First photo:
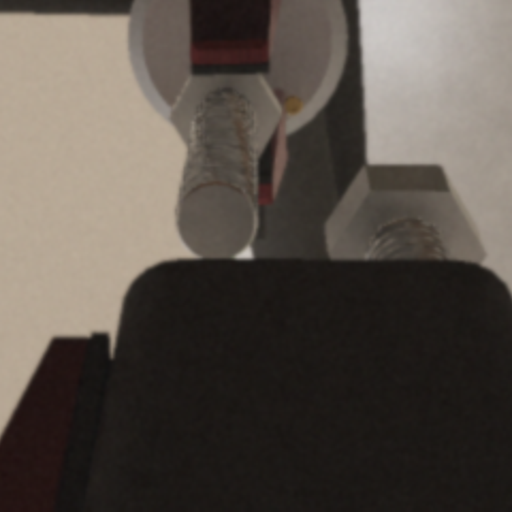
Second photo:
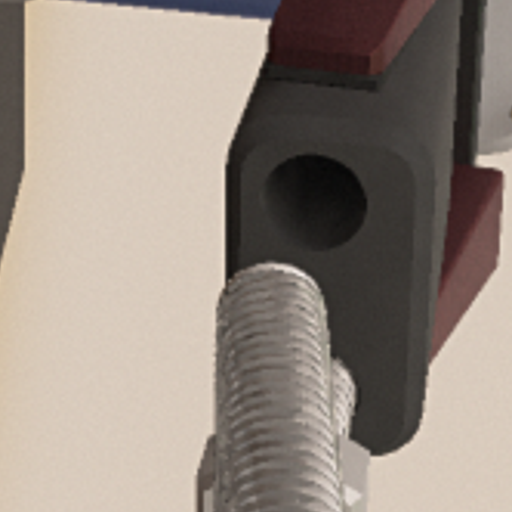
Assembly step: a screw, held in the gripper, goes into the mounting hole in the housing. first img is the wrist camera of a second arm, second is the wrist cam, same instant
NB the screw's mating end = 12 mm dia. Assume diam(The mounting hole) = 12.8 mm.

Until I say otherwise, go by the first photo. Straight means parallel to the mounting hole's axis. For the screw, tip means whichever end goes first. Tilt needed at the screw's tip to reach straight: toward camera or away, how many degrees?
Away, 9°

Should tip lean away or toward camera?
away

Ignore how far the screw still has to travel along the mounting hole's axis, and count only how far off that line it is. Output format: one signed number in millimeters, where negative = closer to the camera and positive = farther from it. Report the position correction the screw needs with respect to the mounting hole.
2

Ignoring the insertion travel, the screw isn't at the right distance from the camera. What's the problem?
It's too close to the camera.

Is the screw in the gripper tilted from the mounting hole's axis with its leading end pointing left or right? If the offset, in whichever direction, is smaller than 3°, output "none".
none
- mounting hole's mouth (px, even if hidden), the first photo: x=208, y=333
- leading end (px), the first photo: x=215, y=222
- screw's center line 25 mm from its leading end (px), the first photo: x=220, y=174
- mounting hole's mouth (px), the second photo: x=313, y=202
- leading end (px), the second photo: x=270, y=308
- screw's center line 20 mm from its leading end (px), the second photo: x=274, y=410
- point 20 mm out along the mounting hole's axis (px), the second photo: x=292, y=281
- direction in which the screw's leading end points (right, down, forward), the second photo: [-0.01, -0.39, 0.92]
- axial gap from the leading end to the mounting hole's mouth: 26 mm
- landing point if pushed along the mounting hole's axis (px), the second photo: x=300, y=203
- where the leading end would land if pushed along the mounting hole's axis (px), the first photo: x=210, y=321
